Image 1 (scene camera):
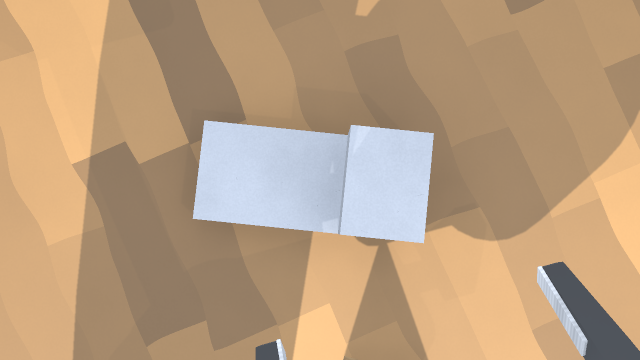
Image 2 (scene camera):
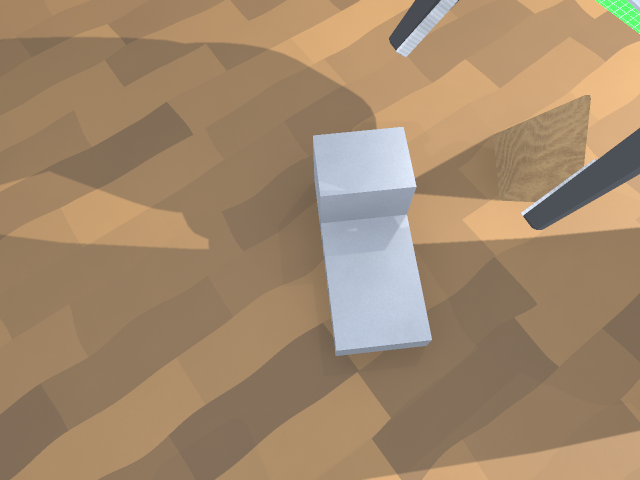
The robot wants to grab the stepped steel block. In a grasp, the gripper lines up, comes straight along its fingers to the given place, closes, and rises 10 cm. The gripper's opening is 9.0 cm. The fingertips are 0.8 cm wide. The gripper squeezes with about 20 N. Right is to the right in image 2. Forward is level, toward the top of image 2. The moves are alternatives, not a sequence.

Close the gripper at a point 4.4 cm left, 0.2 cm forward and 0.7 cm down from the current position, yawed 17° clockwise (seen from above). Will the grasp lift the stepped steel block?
Yes

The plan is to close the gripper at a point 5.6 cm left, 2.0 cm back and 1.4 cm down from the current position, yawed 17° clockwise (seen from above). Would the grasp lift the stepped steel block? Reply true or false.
true

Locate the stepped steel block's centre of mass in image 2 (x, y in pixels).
[364, 220]
